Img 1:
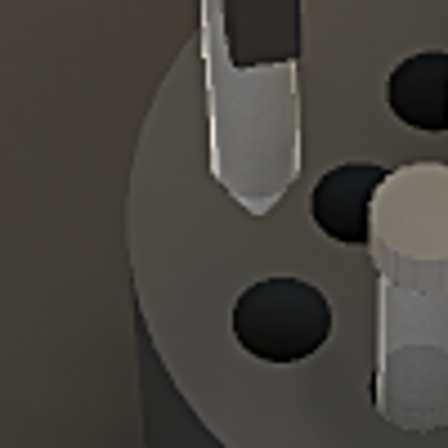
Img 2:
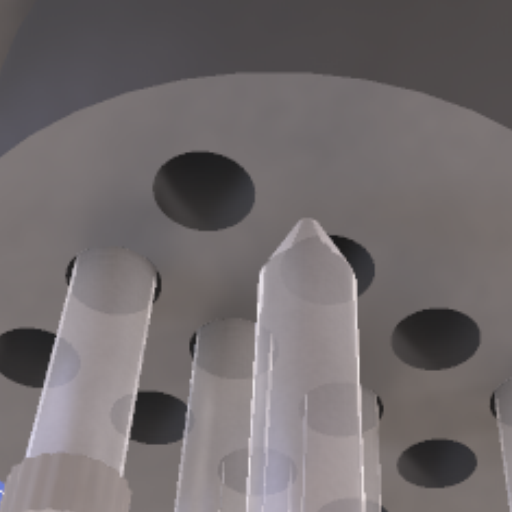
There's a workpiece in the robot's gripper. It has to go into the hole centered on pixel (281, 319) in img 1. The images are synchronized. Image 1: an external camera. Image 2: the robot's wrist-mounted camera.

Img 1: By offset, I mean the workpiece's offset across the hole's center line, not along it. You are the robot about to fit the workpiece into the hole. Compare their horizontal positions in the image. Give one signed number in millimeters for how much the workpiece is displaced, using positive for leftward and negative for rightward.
+2.9 mm
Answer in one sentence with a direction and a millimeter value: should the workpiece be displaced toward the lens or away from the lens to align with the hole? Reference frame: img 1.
It should be displaced 14.3 mm toward the lens.
